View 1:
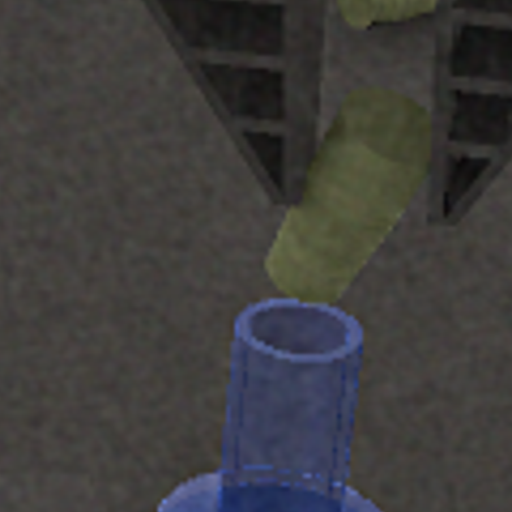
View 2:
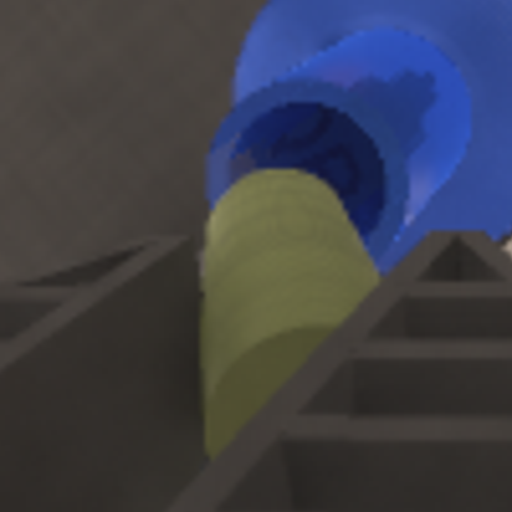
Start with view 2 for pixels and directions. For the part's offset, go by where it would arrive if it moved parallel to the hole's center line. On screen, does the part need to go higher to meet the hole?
Yes
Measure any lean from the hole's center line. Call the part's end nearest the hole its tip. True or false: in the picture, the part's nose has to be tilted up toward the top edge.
False
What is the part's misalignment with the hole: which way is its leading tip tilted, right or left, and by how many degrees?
Left, 19.6 degrees
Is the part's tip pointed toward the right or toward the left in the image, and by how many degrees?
Toward the left, 19.6°
